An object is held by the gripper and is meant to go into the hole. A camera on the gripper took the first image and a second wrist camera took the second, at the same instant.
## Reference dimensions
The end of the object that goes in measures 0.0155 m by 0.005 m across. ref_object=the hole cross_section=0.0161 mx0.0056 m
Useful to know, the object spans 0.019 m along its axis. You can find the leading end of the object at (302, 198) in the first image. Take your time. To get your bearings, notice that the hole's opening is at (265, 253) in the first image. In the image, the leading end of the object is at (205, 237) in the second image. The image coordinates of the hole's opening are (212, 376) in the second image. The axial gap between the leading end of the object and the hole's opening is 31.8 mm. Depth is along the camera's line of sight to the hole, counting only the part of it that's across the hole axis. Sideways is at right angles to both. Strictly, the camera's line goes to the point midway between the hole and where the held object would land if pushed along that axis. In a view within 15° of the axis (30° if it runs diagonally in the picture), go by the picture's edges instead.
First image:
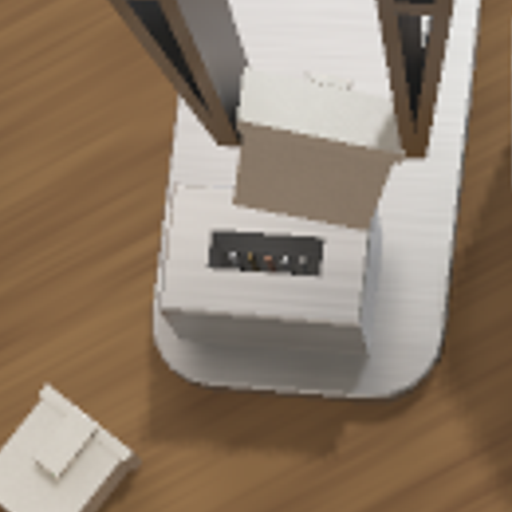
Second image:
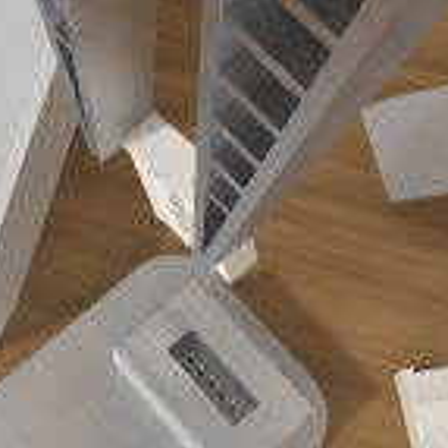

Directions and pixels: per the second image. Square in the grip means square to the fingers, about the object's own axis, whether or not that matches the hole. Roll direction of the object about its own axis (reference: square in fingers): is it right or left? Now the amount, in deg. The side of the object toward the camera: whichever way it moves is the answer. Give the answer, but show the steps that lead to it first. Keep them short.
Across its leading end, its midline runs from (192, 249) to (219, 225)
Square in the fingers, that would run from (192, 249) to (219, 225)
So it's rolled about 0°
So: 0°

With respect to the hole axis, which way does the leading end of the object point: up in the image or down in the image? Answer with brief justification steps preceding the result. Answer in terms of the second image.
Leading end at (205, 237)
10 mm back along its center line: (192, 199)
If it were straight, that would be at (209, 211)
The difference has a component of 13.1 px up in the image
At about 7.43 px/mm, that's 13.1 / 7.43 = 1.8 mm
Its tail end leans asin(1.8 / 10) = 10° that way, so its leading end points down in the image
So: Down

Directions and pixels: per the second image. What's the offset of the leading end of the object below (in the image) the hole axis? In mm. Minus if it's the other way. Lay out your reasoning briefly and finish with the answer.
Leading end at (205, 237), hole at (212, 376)
Gap along the axis ≈ 31.8 mm
Pushed straight in, it lands at (196, 300)
Its miss has a component of 76.0 px up in the image
Scale that way ≈ 6.09 px/mm
Offset = 76.0 / 6.09 = 12.5 mm
So: -12.5
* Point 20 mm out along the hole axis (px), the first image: (236, 186)
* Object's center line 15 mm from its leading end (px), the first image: (320, 130)
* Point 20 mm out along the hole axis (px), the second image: (220, 348)
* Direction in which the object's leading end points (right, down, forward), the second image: [0.23, 0.51, 0.83]
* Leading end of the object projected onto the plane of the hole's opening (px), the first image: (337, 303)
